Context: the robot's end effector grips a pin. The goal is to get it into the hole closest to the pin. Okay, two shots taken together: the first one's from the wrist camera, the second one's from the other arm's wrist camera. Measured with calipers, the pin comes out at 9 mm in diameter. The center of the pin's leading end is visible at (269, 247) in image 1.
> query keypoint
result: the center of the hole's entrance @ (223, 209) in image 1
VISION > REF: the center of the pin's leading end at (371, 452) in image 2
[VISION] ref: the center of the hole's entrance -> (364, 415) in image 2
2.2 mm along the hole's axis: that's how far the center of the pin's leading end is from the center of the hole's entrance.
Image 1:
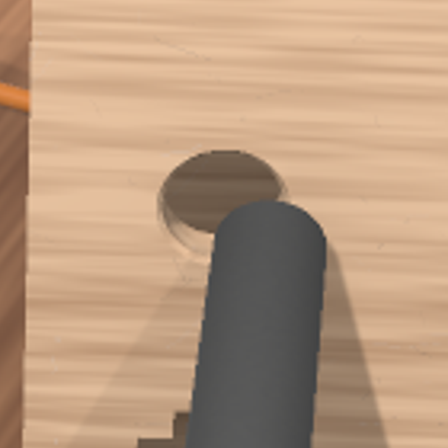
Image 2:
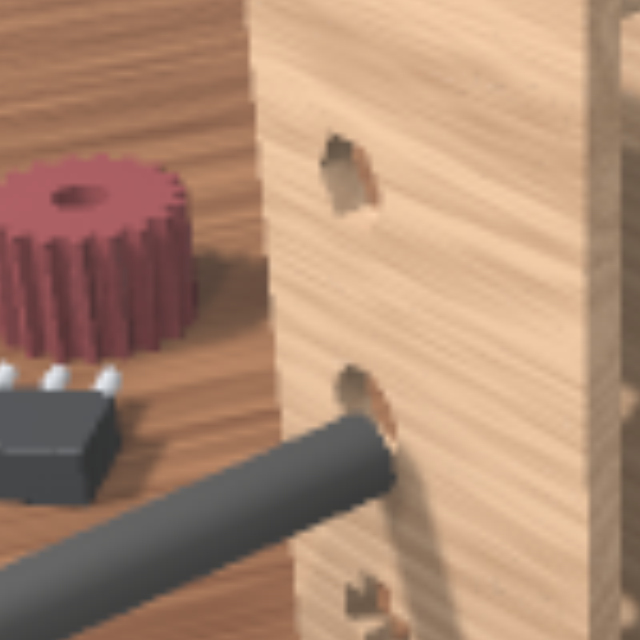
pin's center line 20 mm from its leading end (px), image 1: (252, 412)
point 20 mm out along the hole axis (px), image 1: (229, 353)
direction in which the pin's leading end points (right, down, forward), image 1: [0.13, -0.70, 0.70]
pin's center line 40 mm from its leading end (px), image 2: (23, 608)
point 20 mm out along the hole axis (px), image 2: (205, 481)
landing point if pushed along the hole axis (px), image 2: (388, 445)
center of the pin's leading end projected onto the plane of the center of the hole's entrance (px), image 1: (268, 232)

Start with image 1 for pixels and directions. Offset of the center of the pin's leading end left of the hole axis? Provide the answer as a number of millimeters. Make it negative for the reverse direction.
-3.5

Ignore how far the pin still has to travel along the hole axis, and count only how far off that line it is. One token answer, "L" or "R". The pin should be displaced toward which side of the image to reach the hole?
L

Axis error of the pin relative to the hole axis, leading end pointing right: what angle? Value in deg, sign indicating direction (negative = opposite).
6.1

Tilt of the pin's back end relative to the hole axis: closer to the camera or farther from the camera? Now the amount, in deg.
farther, 4.2°

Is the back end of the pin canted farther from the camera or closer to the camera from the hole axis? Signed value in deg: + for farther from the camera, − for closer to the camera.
4.2

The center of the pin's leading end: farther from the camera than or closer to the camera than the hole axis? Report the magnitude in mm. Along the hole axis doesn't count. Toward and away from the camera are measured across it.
farther, 2.4 mm

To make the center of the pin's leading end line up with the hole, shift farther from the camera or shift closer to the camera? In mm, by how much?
closer, 2.4 mm

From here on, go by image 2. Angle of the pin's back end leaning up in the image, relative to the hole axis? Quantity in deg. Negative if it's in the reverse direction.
-1.0
